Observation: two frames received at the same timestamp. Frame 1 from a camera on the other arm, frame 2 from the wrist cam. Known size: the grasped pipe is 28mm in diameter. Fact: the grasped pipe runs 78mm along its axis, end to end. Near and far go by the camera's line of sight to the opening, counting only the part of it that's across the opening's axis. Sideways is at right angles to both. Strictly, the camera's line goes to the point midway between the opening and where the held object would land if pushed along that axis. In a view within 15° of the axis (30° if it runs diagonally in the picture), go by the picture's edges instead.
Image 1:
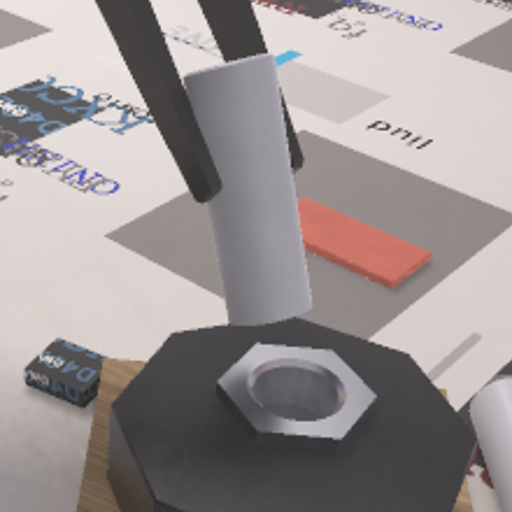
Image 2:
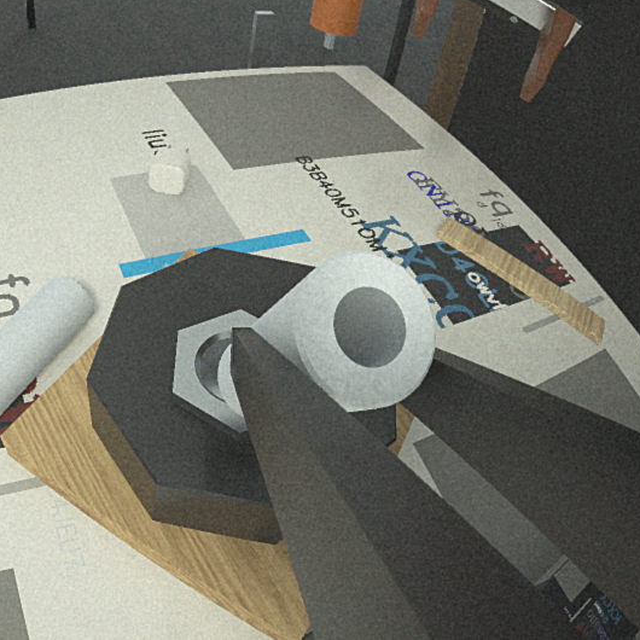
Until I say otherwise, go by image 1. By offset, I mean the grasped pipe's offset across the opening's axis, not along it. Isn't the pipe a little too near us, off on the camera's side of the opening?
No
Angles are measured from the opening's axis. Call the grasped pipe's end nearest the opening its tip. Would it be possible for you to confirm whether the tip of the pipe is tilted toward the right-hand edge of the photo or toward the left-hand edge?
It is tilted toward the right-hand edge.
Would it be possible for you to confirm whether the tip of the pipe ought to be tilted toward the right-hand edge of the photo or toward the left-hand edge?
It ought to be tilted toward the left-hand edge.
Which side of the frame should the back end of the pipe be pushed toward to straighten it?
Right
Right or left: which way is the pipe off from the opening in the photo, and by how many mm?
Left, 13.7 mm
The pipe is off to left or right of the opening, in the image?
Left
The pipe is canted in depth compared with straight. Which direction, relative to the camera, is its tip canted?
Toward the camera
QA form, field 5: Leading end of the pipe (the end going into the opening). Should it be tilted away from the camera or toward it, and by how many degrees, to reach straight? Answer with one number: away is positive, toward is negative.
20°
